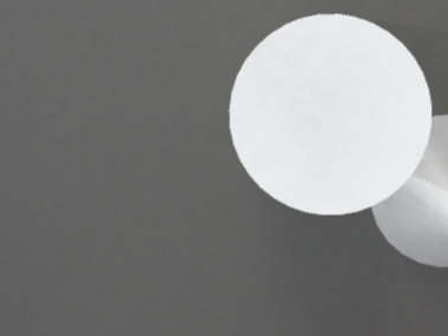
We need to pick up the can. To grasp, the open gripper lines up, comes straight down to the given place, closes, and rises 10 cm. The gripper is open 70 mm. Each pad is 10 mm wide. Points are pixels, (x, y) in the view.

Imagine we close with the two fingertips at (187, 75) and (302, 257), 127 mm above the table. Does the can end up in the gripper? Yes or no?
No
